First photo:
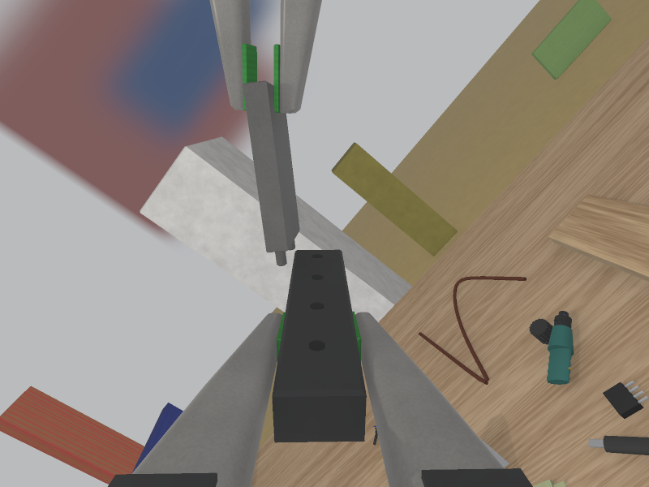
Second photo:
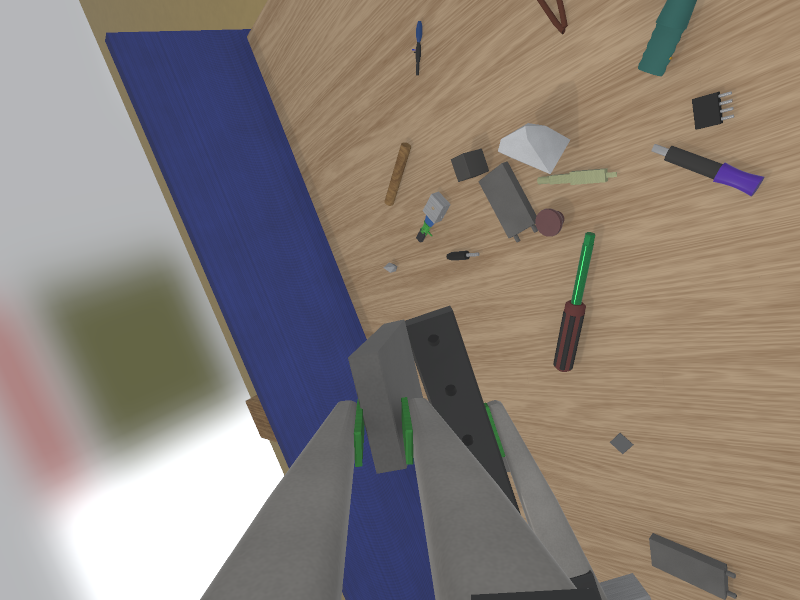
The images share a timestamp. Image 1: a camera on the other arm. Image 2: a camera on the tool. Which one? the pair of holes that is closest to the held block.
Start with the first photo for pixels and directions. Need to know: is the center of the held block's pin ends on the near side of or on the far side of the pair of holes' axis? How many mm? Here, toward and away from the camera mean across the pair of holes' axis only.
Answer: 10 mm to the far side
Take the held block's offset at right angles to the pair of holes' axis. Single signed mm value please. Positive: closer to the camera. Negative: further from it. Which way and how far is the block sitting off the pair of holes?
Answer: -10
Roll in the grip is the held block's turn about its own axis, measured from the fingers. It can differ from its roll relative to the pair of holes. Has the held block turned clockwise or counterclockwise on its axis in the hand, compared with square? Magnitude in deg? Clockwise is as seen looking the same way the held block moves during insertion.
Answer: 12° counterclockwise
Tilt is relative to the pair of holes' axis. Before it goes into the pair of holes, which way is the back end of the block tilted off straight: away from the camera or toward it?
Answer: The back end is tilted 5° away from the camera.
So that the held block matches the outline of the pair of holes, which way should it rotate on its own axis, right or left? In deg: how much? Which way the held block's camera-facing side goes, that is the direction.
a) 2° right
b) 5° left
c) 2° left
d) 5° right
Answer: d
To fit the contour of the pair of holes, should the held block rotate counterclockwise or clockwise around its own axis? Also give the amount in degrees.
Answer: 5° counterclockwise
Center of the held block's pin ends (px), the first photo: (286, 256)
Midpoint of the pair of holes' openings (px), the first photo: (317, 266)
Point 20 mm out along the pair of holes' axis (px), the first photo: (317, 223)
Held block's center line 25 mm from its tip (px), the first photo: (280, 204)
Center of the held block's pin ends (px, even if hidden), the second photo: (405, 357)
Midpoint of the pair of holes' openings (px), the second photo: (442, 365)
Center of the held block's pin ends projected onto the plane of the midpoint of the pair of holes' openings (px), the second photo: (405, 357)
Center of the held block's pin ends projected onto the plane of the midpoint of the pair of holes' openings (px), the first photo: (286, 258)
